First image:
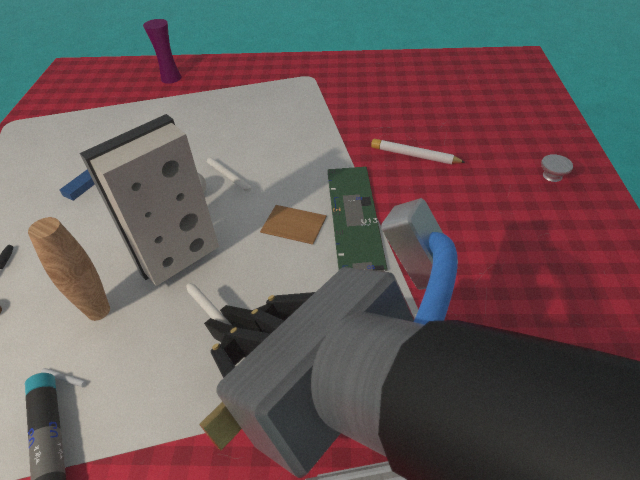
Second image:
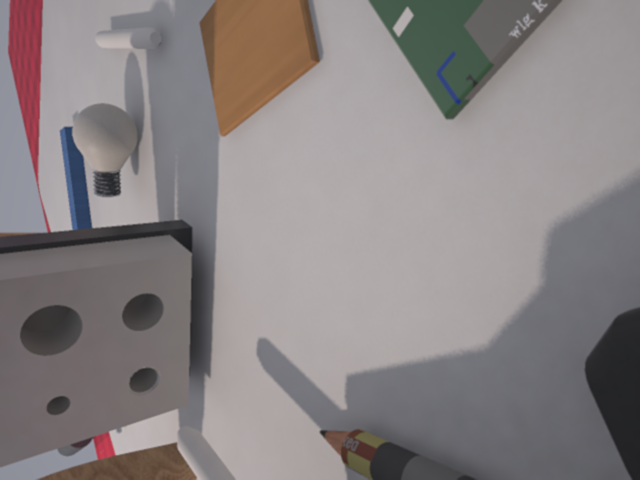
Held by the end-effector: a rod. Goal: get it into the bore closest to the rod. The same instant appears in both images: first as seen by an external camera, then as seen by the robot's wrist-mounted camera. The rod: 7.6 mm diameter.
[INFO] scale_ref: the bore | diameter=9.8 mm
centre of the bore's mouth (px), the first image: x=168, y=262
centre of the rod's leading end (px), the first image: x=188, y=285
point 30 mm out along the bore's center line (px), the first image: x=188, y=283
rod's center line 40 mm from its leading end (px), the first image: x=217, y=317
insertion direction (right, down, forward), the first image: [-0.68, -0.52, 0.52]
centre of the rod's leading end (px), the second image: x=183, y=432
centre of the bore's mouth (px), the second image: x=144, y=381
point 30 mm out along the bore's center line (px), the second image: x=177, y=433
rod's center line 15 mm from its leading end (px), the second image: x=205, y=463
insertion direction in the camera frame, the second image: [-0.60, -0.32, 0.73]
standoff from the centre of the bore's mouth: 30.4 mm
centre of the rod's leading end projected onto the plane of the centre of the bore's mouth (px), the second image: x=148, y=380
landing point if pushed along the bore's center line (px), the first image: x=168, y=263
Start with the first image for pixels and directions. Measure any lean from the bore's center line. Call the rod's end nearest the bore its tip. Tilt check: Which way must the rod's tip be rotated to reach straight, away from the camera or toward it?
The tip must be rotated 2° away from the camera.
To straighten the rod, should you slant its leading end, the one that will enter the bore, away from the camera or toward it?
away
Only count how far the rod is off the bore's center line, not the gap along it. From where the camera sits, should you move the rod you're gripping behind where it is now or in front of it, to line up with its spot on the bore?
In front
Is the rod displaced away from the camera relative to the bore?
Yes
